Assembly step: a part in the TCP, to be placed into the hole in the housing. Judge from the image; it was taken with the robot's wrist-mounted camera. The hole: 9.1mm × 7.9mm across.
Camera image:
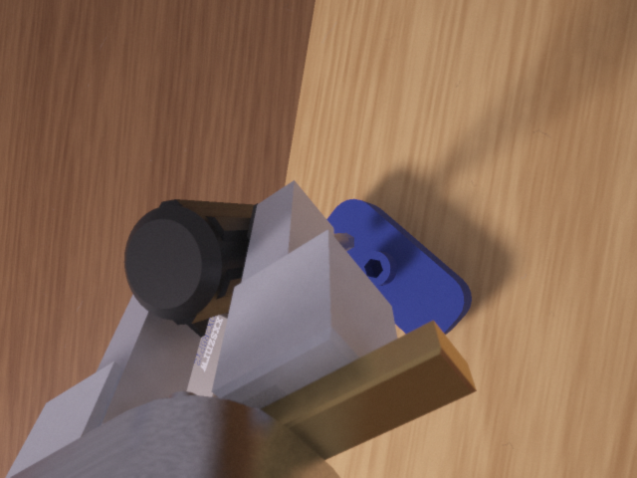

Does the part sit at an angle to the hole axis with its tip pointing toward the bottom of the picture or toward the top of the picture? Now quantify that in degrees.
up, 5 deg

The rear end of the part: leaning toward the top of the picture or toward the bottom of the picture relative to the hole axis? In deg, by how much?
down, 5 deg

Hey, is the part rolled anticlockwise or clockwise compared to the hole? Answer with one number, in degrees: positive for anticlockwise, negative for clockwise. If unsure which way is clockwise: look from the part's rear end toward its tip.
-20

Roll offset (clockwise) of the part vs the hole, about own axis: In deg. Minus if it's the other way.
20

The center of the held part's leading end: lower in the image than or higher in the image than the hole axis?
higher

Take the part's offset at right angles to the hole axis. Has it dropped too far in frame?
No

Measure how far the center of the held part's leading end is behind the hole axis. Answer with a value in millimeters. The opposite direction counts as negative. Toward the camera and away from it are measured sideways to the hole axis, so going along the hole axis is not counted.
13.5

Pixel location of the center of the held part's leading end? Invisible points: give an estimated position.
(346, 242)

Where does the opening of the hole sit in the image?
(373, 268)

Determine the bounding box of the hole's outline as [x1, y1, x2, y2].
[364, 258, 382, 277]

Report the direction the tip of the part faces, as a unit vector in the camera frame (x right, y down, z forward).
[0.34, -0.03, 0.94]

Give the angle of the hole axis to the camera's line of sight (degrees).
20 deg

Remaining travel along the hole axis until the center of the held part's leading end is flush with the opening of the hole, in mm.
0.6 mm

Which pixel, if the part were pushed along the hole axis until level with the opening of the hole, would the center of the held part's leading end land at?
(347, 242)

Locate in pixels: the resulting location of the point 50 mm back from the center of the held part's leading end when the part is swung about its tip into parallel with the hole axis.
(294, 234)
